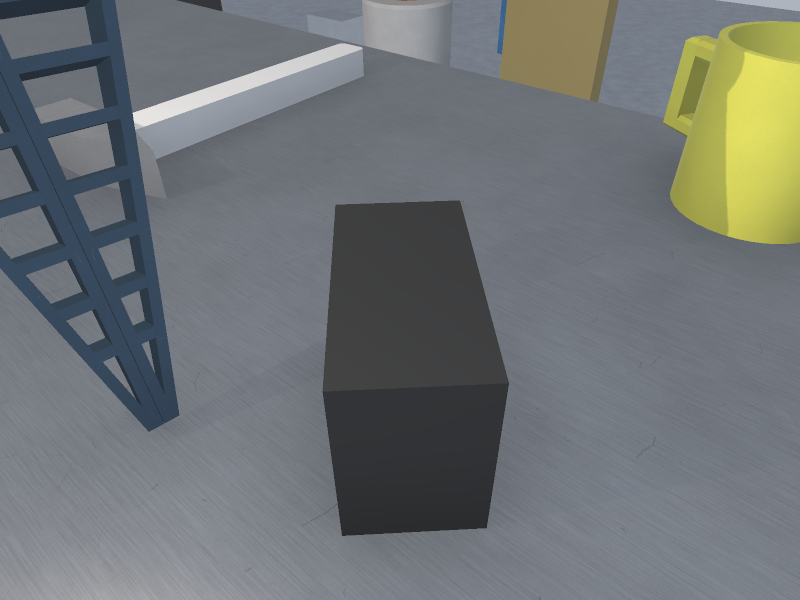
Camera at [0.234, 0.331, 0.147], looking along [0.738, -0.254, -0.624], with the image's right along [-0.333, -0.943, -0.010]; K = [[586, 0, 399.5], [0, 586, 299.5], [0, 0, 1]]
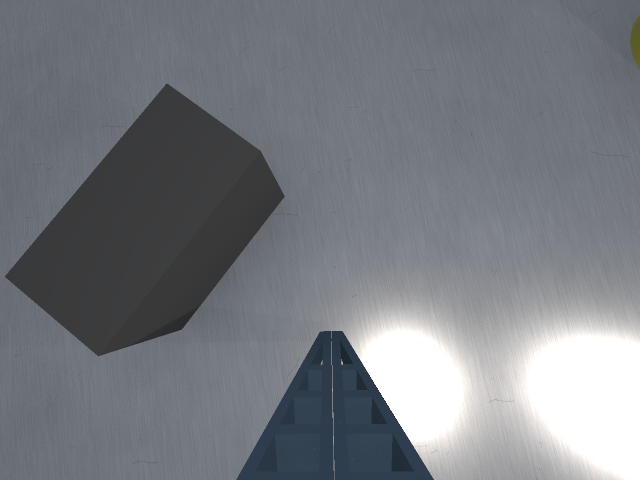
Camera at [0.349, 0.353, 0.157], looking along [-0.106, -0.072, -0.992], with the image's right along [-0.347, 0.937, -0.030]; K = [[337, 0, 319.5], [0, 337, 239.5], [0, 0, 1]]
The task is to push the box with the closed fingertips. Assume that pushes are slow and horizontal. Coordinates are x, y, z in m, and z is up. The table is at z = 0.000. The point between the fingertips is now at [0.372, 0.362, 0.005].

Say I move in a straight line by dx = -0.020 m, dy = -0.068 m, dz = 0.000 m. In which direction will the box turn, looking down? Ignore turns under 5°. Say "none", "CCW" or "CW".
none

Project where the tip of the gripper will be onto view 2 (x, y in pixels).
[206, 242]

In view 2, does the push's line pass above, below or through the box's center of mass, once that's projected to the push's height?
Through it
